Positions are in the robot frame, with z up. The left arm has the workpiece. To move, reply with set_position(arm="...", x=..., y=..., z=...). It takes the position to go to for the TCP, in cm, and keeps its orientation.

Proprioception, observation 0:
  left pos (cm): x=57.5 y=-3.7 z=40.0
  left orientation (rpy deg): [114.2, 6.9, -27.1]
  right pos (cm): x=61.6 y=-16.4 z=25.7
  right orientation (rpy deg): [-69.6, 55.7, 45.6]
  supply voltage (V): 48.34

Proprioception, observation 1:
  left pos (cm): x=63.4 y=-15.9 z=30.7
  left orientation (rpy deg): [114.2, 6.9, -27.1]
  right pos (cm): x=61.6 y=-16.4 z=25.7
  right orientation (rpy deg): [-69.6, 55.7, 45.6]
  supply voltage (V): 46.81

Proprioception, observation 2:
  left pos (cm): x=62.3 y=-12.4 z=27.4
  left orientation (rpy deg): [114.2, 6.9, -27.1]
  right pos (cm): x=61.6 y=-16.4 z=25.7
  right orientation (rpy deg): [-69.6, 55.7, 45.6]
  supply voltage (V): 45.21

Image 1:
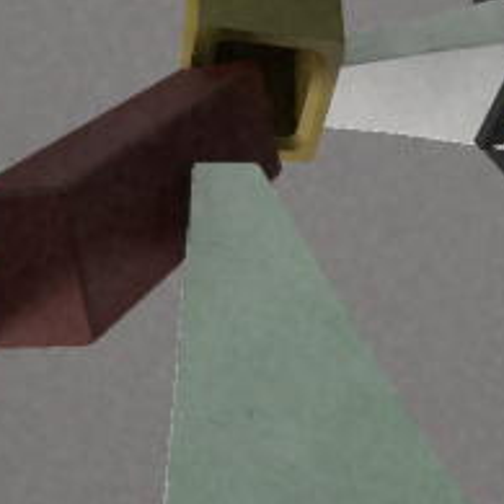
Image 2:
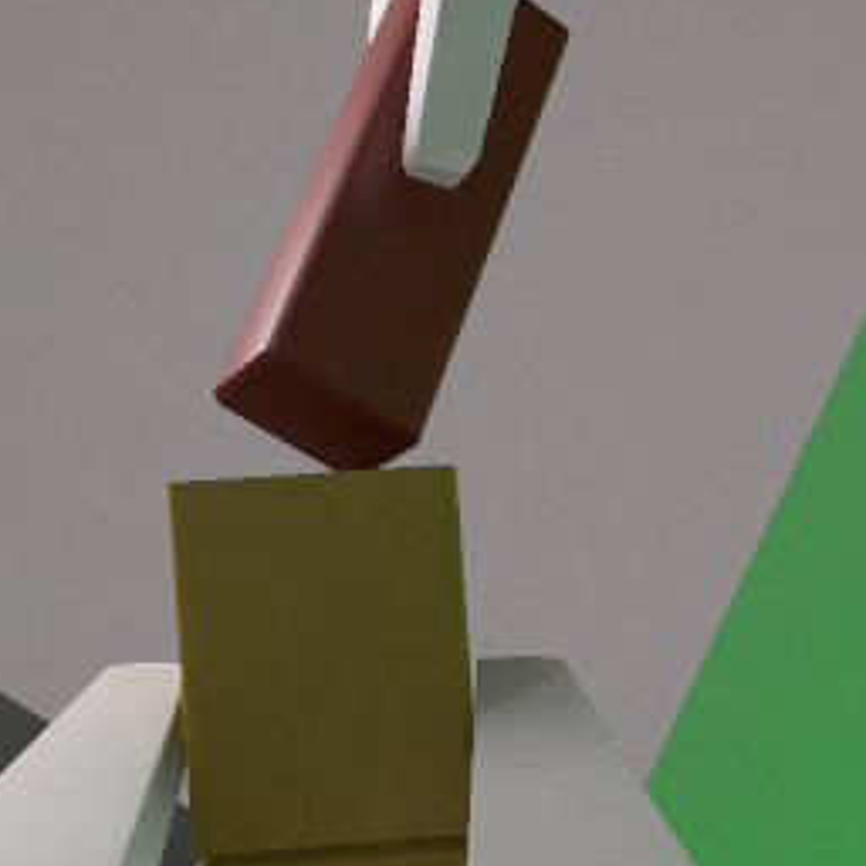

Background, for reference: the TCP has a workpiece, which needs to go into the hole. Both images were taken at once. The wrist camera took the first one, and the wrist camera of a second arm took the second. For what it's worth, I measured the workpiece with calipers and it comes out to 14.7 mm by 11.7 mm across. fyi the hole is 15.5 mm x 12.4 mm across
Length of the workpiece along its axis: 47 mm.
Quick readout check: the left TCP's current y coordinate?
-12.4 cm
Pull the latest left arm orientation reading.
[114.2, 6.9, -27.1]
